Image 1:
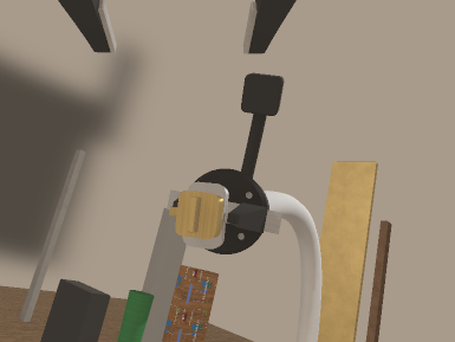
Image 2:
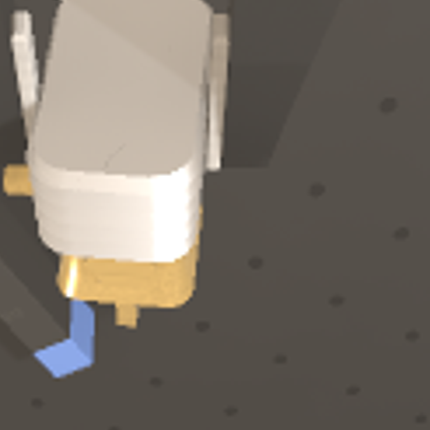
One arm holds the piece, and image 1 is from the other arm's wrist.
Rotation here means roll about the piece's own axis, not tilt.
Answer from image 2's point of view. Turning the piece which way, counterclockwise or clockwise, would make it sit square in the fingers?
counterclockwise
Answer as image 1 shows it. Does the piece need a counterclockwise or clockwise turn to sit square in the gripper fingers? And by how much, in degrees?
clockwise, 6°
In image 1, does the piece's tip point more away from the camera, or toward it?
toward
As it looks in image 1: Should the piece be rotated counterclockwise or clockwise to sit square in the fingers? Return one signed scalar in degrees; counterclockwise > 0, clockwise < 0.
-6
